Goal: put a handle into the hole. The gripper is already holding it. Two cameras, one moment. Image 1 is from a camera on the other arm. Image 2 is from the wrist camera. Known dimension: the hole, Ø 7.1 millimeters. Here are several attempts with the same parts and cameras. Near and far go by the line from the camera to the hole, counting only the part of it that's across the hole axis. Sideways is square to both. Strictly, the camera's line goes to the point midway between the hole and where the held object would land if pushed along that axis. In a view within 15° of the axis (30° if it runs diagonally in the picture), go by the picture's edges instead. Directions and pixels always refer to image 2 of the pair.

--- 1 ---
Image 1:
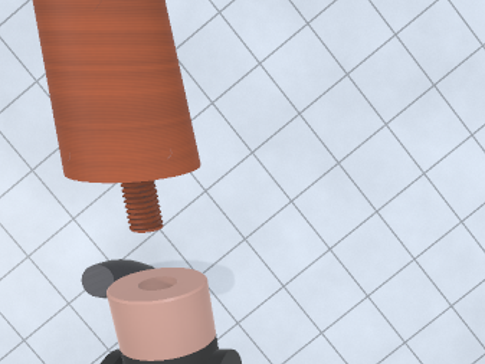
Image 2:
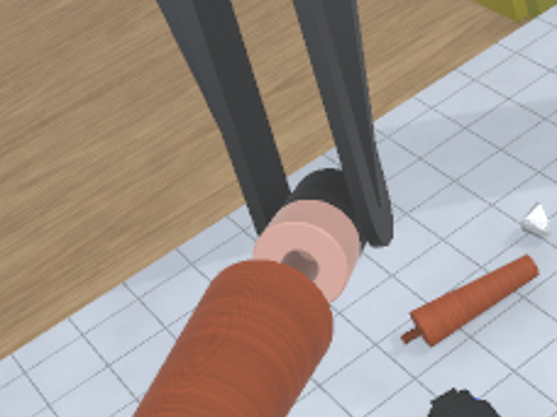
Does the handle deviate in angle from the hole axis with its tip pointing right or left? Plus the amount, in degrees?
0.0°
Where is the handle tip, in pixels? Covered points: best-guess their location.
(285, 292)
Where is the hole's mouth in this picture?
(300, 267)
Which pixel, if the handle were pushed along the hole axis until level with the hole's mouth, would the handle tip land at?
(300, 267)
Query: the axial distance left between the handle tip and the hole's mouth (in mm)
11.0

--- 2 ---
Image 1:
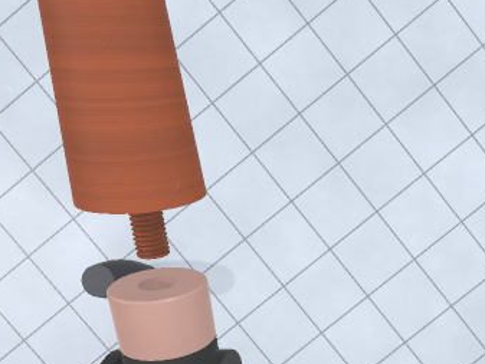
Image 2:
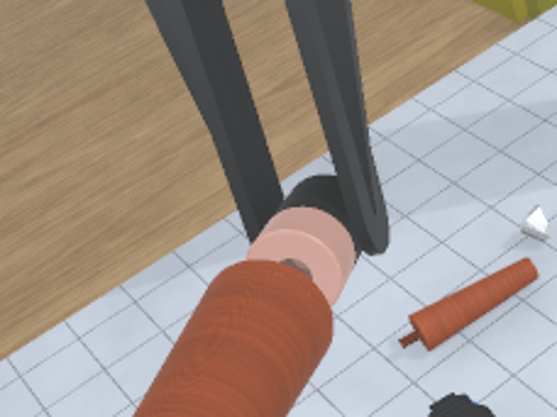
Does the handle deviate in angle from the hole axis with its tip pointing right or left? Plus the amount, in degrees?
0.0°
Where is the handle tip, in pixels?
(285, 291)
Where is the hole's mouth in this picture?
(293, 276)
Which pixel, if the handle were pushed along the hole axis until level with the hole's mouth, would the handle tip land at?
(293, 278)
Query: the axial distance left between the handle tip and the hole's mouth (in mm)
5.8

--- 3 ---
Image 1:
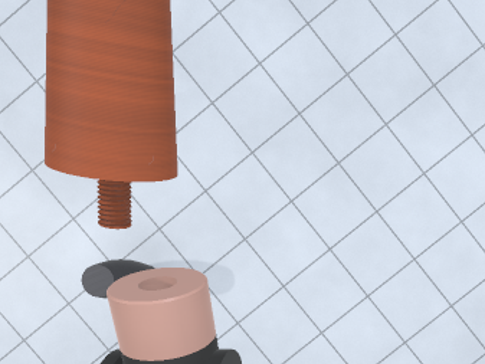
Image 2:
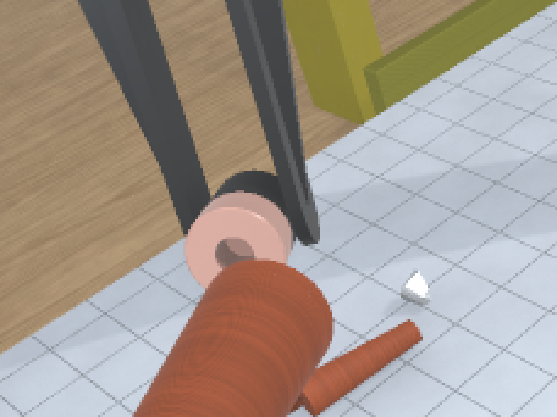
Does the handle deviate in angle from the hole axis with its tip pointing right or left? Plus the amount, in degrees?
4.6° right
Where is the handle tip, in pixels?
(285, 292)
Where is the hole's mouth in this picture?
(234, 255)
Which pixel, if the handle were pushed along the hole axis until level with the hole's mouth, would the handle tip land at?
(291, 275)
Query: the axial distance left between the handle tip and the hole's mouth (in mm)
9.8

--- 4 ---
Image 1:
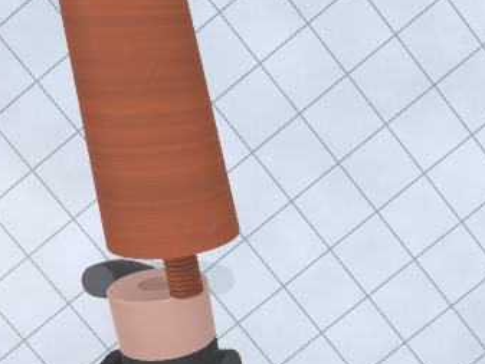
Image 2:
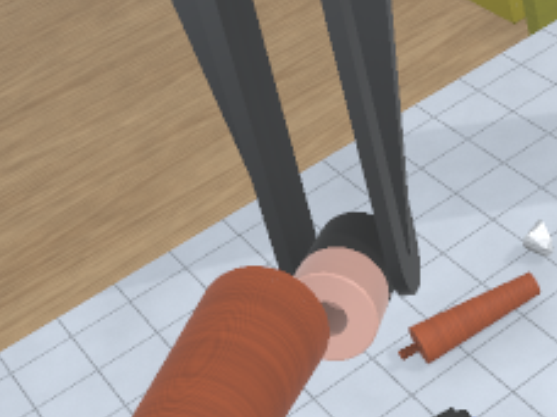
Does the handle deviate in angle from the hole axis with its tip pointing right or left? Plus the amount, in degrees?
0.0°
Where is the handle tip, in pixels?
(280, 300)
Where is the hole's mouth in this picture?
(328, 318)
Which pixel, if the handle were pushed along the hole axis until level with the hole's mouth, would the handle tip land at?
(280, 299)
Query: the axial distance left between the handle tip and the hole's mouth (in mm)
0.2

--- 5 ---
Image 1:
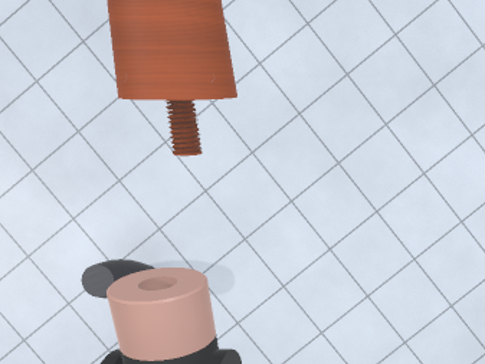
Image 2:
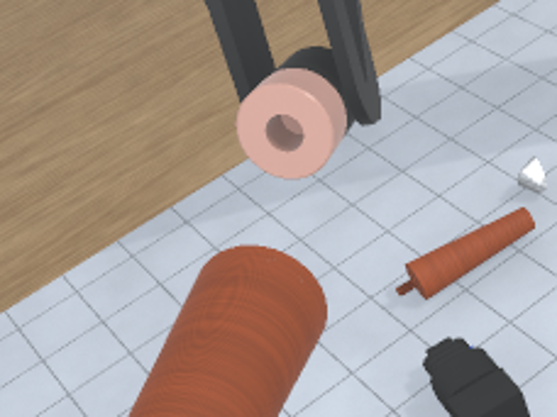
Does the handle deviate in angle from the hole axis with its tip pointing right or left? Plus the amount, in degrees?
0.8° left
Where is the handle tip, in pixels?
(277, 274)
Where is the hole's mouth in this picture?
(284, 133)
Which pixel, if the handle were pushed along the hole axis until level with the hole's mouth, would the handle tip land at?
(305, 230)
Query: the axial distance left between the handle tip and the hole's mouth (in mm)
21.0

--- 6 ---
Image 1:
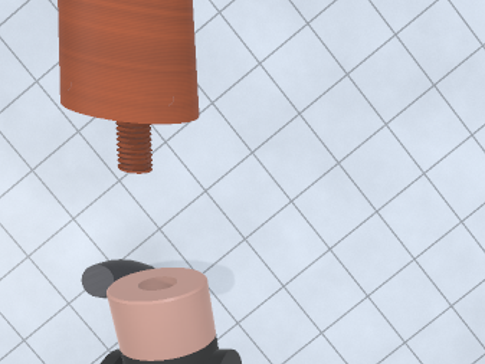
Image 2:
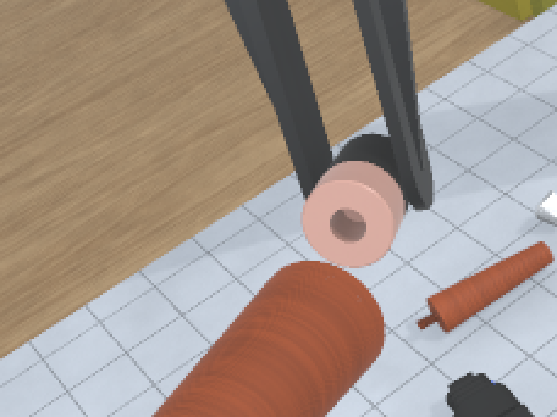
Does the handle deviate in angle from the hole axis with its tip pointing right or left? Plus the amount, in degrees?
8.2° right
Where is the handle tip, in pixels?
(346, 293)
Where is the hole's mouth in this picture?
(348, 225)
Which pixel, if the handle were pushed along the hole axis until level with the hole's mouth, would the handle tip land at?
(368, 249)
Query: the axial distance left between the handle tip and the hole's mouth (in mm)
20.8
